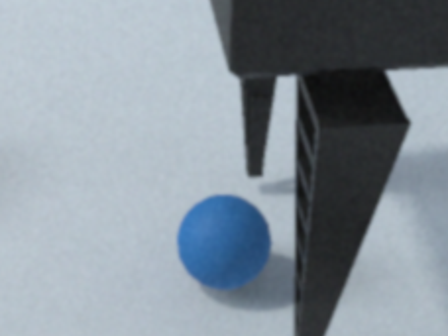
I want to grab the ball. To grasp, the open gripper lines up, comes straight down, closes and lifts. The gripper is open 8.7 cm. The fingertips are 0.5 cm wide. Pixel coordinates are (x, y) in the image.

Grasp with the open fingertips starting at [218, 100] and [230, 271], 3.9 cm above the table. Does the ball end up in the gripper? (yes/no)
no
